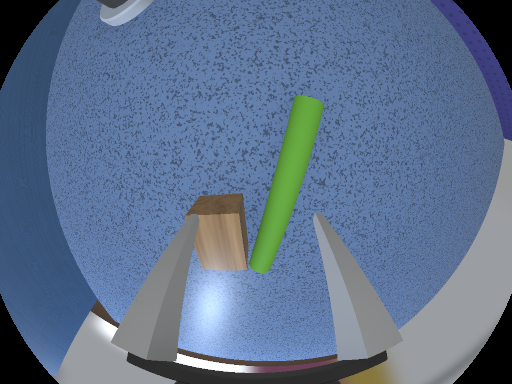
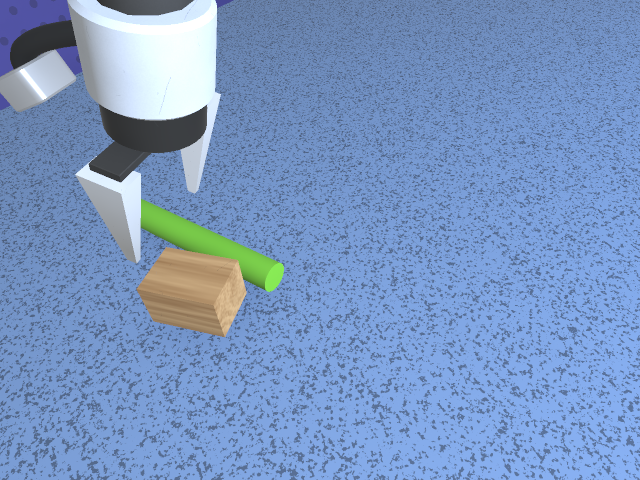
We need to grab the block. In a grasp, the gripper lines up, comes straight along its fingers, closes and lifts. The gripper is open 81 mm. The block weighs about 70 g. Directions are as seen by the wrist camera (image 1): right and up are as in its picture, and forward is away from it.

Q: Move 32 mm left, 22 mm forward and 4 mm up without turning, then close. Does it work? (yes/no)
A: yes

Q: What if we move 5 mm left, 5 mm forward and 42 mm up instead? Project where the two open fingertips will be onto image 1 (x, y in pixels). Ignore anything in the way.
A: [195, 159] and [305, 158]

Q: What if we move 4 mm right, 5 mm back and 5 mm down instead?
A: [202, 225] and [321, 223]

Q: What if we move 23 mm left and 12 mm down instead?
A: [171, 231] and [281, 234]

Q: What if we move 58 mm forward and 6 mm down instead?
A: [216, 214] and [295, 214]
